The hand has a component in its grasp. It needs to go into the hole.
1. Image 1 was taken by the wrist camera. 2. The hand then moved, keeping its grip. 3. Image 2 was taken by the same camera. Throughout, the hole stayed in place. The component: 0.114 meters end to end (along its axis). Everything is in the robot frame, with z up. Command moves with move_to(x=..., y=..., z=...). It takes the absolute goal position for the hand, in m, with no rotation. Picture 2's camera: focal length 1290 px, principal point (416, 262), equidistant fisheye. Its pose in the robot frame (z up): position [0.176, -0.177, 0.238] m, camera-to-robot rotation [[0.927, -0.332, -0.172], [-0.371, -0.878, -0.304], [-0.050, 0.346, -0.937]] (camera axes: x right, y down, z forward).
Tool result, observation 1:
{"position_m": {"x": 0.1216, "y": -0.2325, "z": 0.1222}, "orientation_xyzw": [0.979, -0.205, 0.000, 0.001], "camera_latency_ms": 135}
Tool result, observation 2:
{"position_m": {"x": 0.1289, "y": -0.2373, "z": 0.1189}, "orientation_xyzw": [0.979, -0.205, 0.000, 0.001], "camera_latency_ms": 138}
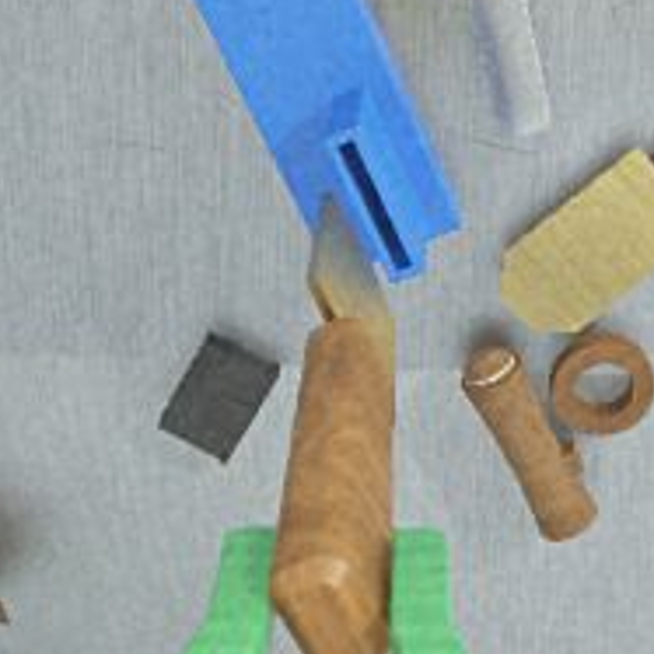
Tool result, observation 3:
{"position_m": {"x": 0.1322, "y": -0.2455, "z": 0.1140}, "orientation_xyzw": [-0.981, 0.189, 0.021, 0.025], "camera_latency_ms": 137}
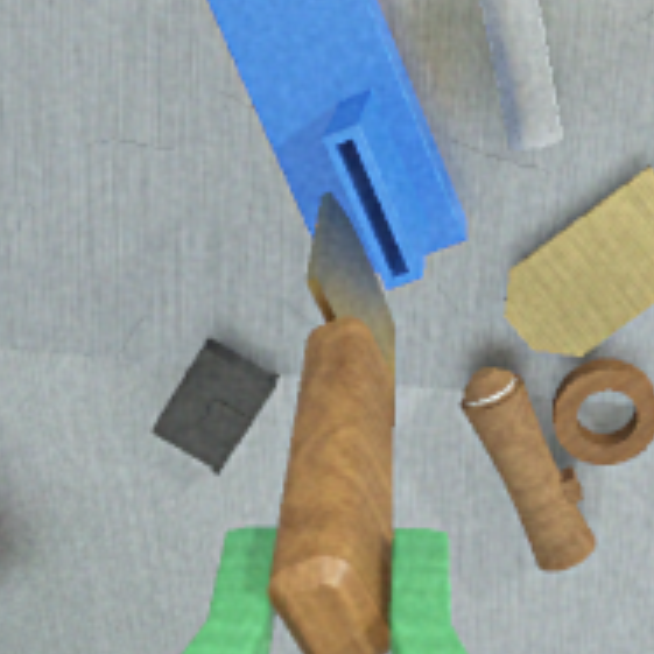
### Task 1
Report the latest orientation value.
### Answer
[-0.981, 0.189, 0.021, 0.025]

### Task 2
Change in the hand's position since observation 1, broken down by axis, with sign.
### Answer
{"x": 0.0106, "y": -0.0130, "z": -0.0082}

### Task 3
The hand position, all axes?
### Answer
{"x": 0.1322, "y": -0.2455, "z": 0.1140}
